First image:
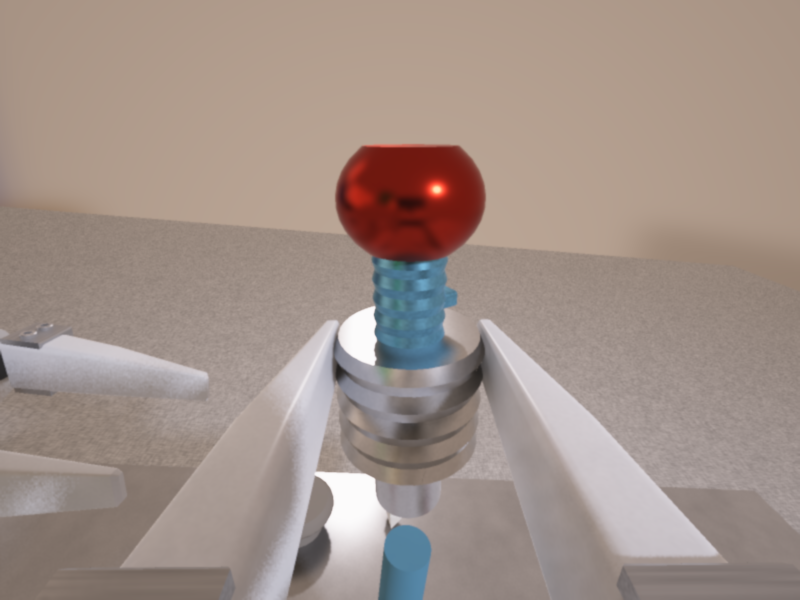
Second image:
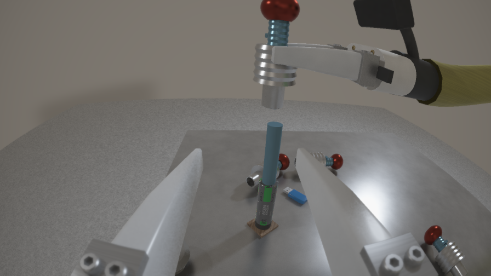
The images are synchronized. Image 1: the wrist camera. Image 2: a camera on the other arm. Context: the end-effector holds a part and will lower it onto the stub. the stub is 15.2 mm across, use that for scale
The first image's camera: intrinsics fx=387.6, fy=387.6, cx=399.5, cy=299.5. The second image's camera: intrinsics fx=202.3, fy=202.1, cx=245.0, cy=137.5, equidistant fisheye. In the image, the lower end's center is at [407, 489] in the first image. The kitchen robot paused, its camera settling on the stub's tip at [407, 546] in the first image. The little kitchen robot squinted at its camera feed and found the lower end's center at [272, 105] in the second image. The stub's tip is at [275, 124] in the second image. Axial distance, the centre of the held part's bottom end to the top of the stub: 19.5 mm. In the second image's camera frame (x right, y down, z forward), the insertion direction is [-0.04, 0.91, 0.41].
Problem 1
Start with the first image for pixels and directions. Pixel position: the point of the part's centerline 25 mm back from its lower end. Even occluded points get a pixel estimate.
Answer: [408, 425]
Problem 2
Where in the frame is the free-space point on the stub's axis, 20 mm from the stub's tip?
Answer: [414, 502]
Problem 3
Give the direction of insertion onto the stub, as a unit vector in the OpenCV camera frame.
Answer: [-0.09, 0.92, 0.39]
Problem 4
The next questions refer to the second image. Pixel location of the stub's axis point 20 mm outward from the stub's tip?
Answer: [277, 104]
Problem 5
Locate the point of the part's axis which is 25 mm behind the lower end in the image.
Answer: [274, 79]
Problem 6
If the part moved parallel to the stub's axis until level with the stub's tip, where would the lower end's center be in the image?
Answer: [270, 124]
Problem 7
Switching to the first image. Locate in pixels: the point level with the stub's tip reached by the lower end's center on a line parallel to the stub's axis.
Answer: [402, 531]
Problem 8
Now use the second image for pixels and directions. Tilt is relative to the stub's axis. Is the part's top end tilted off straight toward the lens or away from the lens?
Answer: Toward the lens, 5 degrees.
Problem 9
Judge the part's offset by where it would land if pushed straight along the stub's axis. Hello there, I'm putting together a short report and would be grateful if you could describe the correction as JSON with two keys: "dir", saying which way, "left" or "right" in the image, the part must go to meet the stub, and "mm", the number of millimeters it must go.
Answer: {"dir": "right", "mm": 4.6}
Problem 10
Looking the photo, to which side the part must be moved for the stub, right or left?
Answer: Right
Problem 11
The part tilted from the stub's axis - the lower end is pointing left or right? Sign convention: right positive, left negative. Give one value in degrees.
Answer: -1
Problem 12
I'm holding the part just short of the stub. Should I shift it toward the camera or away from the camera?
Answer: I should shift it away from the camera.
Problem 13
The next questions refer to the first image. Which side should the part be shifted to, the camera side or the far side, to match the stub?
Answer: The camera side, 4.7 mm.
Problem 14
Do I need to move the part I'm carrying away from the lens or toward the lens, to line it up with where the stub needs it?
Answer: I need to move it toward the lens.
